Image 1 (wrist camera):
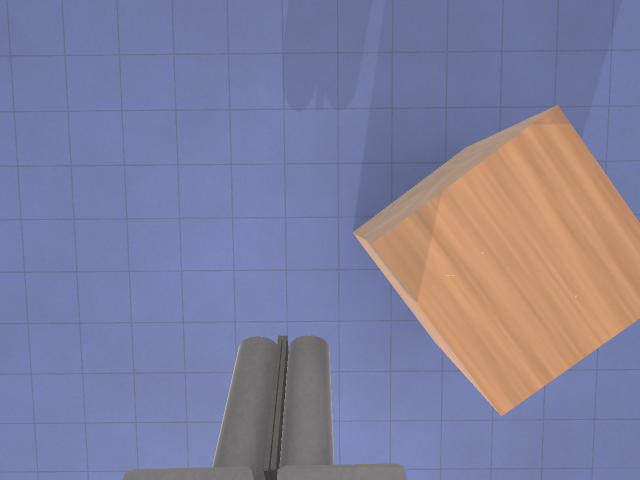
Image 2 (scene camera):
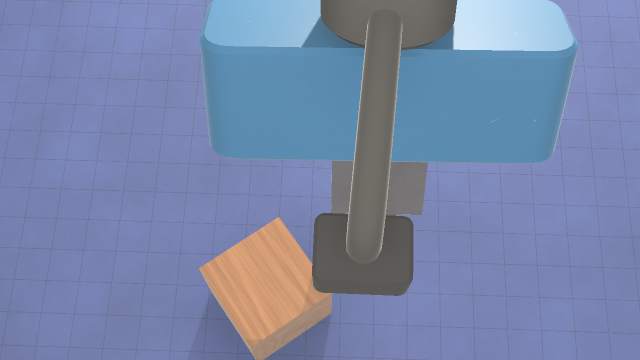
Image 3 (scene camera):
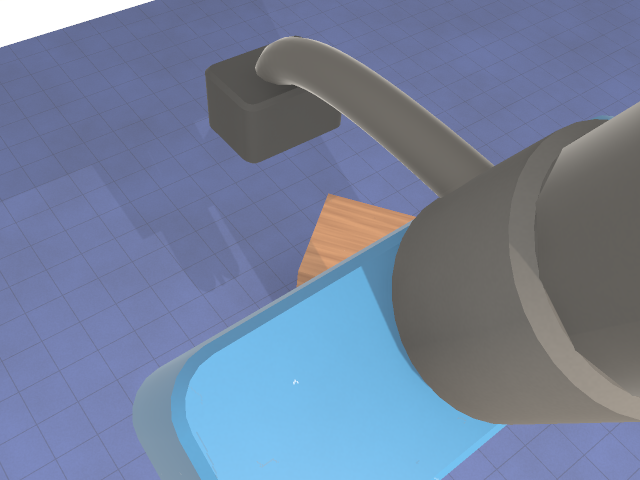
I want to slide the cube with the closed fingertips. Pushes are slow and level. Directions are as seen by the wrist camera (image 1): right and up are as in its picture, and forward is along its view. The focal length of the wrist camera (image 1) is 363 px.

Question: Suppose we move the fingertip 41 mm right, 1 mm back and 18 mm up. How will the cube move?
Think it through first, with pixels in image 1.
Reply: The push goes from (284, 354) to (445, 284).
In image 1, it goes mostly right.
The center of mass is at (479, 253). Projected to the push's height, it's at (502, 258).
The push's line passes through the center of mass.
Pushing right, through the center of mass, slides it with almost no turn.
Answer: It slides along with almost no turn.

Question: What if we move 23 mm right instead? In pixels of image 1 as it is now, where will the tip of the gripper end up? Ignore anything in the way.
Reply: (374, 354)

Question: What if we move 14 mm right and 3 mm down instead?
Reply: (340, 367)

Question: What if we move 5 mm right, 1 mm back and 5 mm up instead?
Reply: (305, 338)

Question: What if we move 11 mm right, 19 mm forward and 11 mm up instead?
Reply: (328, 298)

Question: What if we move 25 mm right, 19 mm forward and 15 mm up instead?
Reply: (371, 287)

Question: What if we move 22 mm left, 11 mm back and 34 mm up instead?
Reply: (182, 220)
